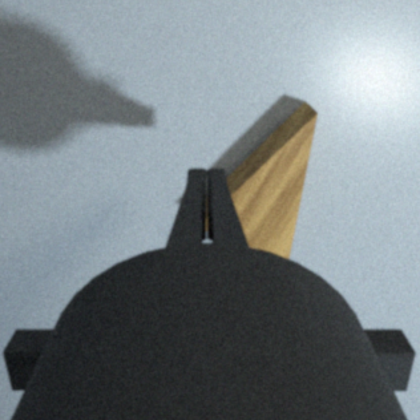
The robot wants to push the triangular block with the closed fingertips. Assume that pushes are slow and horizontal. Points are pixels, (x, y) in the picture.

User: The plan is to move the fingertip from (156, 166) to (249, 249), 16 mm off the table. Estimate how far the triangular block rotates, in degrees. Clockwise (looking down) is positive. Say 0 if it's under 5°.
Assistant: -50
